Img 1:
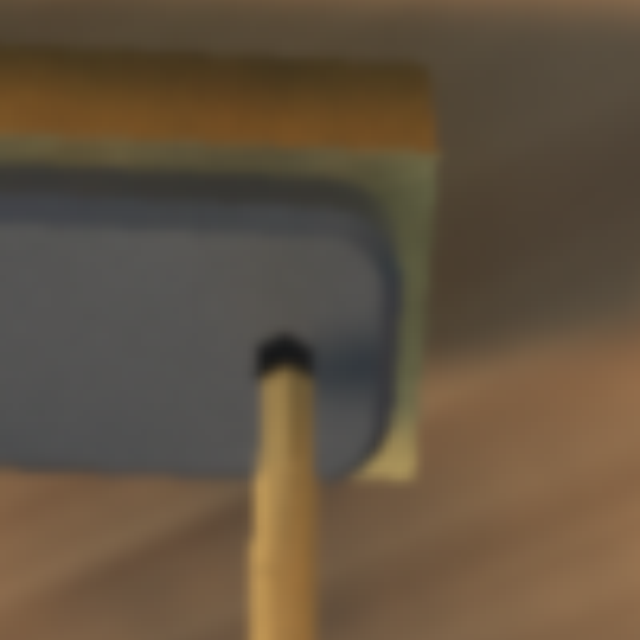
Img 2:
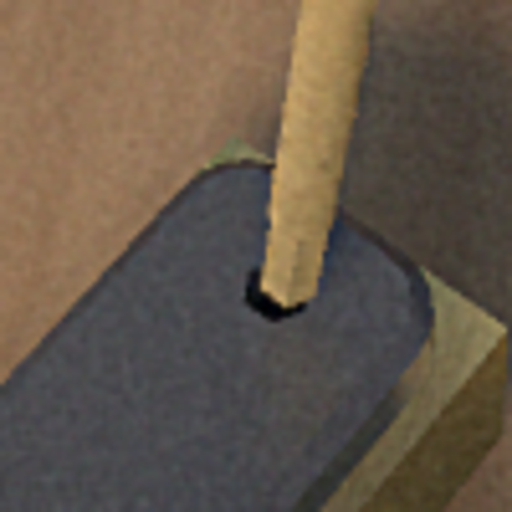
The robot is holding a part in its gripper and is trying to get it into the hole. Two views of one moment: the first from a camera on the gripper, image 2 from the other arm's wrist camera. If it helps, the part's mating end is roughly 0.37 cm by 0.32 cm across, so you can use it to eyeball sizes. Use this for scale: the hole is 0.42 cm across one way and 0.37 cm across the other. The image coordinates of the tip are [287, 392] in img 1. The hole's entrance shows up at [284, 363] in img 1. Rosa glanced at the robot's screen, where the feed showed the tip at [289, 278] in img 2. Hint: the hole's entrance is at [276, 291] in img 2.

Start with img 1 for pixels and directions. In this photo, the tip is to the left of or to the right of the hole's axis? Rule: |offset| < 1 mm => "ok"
ok
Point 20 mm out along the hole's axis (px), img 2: [262, 120]
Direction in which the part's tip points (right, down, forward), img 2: [-0.06, 0.57, 0.82]
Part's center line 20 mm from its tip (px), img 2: [315, 135]
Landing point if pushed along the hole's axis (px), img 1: [287, 376]
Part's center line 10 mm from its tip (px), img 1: [286, 485]

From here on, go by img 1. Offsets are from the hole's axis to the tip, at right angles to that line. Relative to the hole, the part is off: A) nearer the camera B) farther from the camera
B

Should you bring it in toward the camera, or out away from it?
In toward the camera

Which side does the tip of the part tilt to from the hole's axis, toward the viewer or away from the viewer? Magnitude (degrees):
7.8° toward

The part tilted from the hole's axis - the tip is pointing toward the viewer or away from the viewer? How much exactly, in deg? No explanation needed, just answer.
7.8° toward

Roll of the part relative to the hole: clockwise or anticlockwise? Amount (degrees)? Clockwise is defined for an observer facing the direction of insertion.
1.0° anticlockwise
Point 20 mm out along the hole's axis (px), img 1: [283, 513]
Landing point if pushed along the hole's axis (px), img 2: [291, 295]
